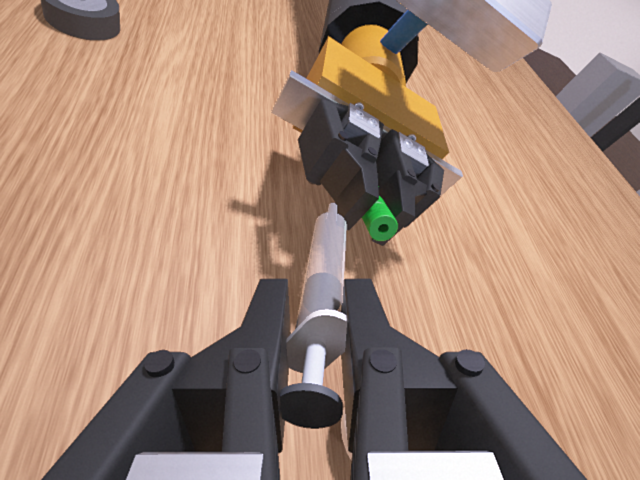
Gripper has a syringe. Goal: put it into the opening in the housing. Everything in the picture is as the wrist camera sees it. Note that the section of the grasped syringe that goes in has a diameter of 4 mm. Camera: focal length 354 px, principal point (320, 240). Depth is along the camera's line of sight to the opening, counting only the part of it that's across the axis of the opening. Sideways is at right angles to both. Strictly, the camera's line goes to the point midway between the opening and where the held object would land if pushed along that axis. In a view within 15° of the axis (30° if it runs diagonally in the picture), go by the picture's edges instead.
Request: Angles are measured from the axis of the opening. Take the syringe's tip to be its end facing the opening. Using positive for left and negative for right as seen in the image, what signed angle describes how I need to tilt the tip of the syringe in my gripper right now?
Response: 12°
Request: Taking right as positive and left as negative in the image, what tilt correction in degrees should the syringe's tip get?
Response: -12°
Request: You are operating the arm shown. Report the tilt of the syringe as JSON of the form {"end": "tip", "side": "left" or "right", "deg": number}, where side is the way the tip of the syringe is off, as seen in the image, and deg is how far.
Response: {"end": "tip", "side": "right", "deg": 12}
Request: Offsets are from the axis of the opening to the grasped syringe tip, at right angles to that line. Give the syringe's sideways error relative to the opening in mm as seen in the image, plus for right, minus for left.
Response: -14.2 mm
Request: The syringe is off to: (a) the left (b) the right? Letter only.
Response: a
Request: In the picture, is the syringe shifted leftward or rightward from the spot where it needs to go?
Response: It's shifted leftward.
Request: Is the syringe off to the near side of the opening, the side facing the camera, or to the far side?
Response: near
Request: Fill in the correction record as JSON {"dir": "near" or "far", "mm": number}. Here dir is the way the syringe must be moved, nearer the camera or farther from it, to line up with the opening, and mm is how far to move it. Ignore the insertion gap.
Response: {"dir": "far", "mm": 19.6}
